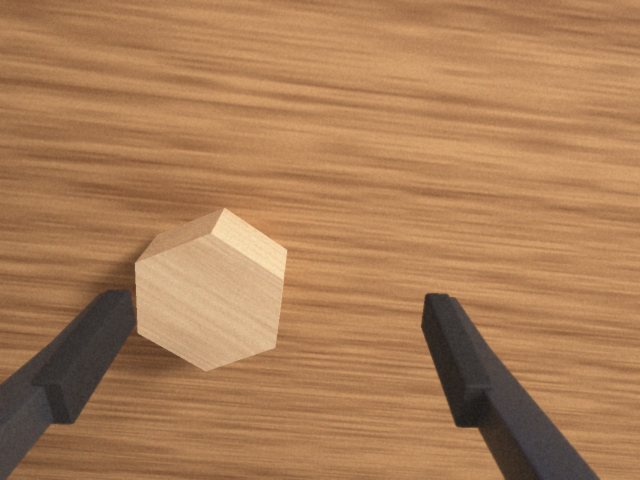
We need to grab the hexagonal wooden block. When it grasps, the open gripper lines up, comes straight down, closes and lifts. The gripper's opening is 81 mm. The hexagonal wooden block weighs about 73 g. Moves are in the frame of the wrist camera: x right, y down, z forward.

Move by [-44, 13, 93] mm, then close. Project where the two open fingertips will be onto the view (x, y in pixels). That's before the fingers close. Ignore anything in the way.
[122, 306] and [288, 308]

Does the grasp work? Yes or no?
Yes
